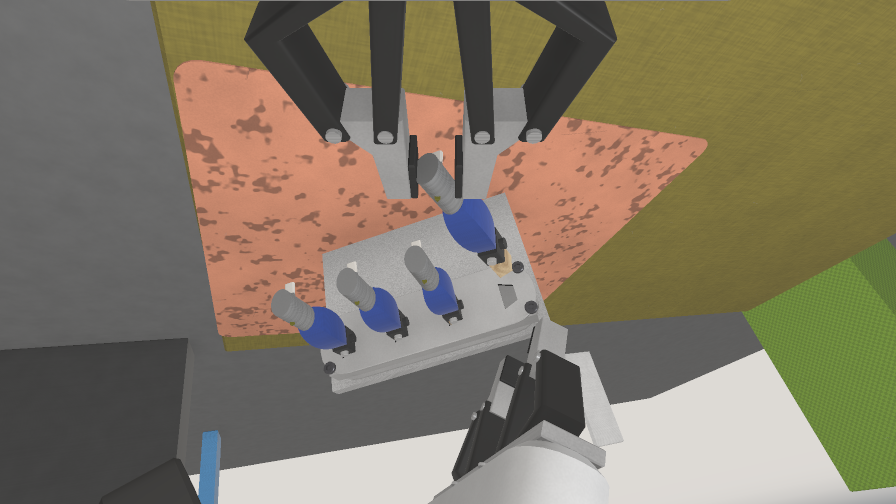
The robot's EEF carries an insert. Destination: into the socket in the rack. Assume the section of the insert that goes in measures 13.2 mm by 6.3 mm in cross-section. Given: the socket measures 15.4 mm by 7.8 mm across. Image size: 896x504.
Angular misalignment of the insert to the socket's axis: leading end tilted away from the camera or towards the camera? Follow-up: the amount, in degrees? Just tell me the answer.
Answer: Towards, 4.1 deg
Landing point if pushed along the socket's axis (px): x=514, y=289
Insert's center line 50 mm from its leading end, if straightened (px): x=487, y=208
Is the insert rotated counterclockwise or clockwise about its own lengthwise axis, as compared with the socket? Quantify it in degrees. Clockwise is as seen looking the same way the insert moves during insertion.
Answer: Clockwise, 12.0 deg
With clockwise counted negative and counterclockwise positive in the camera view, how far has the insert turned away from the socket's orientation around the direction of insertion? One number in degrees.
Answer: -12.0°
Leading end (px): x=505, y=264
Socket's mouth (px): x=508, y=294
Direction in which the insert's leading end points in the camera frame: [0.45, 0.44, 0.78]
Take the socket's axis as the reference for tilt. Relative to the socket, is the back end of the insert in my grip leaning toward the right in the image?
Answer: No
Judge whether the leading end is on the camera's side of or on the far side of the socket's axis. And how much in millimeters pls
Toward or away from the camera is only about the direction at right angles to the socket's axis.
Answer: Far side, 2 mm
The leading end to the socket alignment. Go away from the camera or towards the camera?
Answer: Towards
